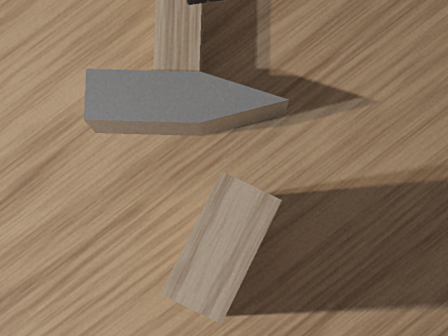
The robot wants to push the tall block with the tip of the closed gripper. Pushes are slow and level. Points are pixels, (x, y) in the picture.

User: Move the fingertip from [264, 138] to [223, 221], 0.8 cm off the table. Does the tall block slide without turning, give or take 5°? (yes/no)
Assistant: no
